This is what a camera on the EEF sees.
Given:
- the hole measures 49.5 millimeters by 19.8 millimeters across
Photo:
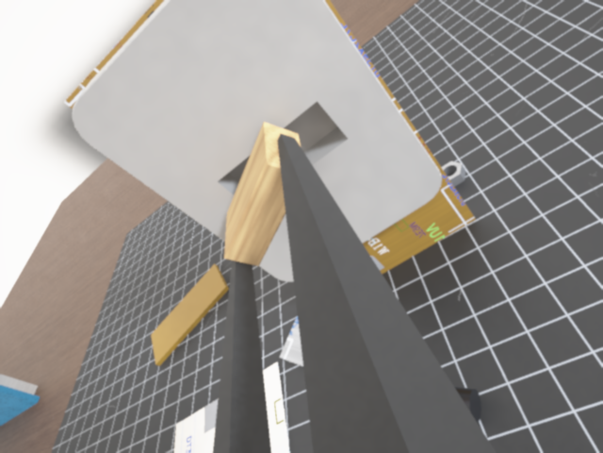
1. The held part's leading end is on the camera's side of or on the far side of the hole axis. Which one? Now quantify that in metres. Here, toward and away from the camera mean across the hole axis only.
Far side, 0.004 m
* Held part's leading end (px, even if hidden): (260, 174)
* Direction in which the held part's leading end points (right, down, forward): [-0.10, -0.63, 0.77]
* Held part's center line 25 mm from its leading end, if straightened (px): (263, 215)
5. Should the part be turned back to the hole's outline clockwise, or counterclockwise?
clockwise
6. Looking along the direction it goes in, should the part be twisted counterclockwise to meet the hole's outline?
No.
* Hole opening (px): (281, 160)
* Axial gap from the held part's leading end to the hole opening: 0.002 m
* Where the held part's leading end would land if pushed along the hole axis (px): (260, 172)
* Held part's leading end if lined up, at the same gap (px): (281, 162)
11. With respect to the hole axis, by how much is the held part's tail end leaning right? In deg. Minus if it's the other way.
-0.9
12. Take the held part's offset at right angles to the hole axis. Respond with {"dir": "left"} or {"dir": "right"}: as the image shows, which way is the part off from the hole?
{"dir": "left"}
